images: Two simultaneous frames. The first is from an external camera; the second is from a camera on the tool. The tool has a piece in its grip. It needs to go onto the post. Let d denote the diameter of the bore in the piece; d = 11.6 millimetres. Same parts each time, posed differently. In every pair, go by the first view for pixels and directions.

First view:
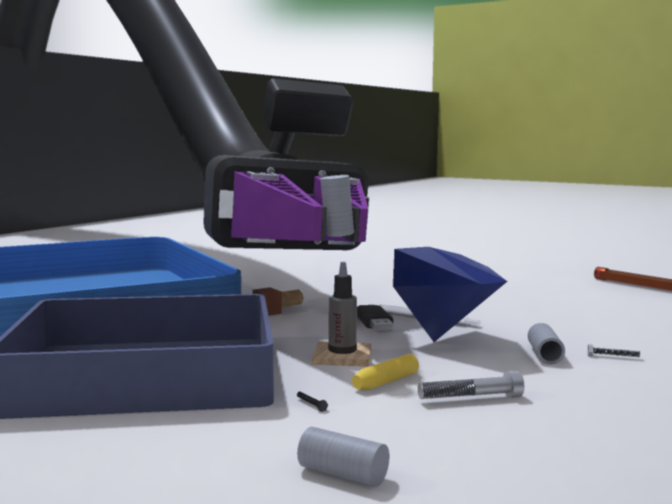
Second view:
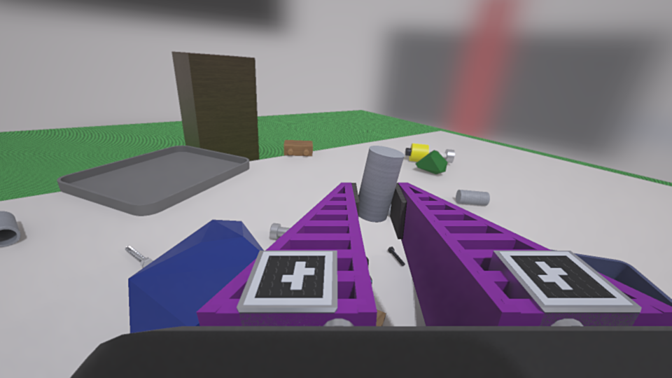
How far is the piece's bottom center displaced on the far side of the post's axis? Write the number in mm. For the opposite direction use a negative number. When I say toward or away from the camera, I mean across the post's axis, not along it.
-4.2
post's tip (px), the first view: (343, 261)
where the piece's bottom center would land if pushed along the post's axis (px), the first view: (339, 263)

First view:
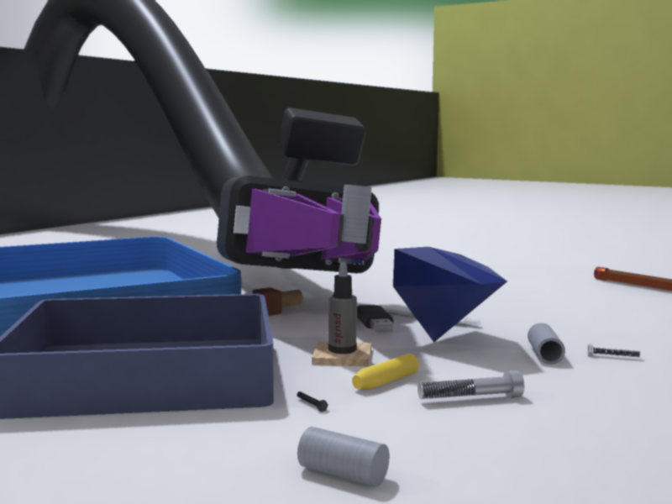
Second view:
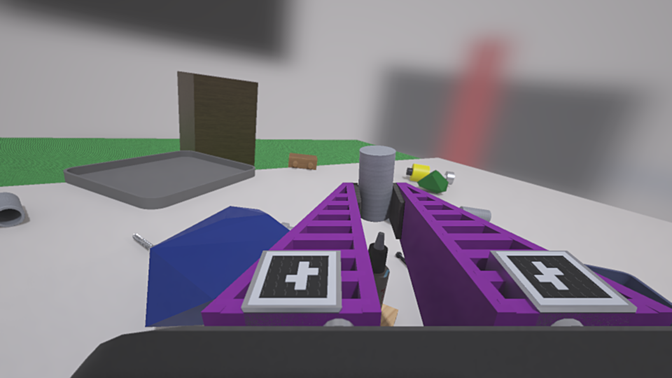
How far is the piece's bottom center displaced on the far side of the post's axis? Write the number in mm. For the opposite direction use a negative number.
4.1
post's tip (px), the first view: (343, 261)
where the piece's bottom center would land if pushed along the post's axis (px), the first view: (352, 260)
